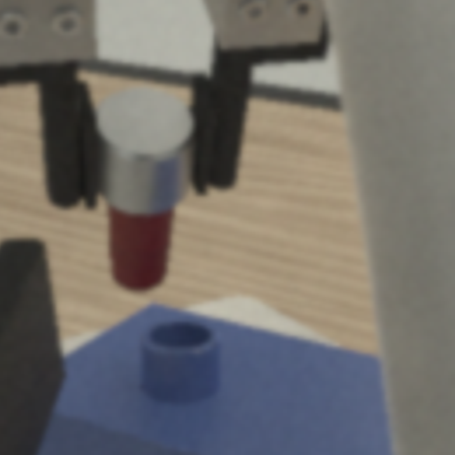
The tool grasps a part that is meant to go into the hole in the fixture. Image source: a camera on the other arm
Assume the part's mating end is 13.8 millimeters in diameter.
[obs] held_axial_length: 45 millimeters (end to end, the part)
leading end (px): (138, 269)
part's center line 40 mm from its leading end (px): (144, 138)
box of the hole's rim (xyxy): [148, 322, 212, 348]
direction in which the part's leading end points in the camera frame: [-0.16, 0.58, 0.80]
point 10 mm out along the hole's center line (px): (180, 294)
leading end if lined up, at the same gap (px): (179, 271)
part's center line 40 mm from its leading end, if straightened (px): (133, 86)
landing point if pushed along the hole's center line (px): (140, 333)

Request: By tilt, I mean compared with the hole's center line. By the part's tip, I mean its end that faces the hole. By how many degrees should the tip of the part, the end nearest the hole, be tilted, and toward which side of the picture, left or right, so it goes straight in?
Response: 3° to the right

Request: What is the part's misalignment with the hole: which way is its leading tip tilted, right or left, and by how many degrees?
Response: Left, 3 degrees

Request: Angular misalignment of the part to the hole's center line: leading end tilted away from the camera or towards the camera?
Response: away

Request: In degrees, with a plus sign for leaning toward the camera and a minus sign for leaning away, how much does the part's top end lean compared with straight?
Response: +31°

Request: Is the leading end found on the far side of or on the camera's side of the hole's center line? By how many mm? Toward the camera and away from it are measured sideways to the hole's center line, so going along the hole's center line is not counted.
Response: far side, 1.6 mm
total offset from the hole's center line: 9.1 mm
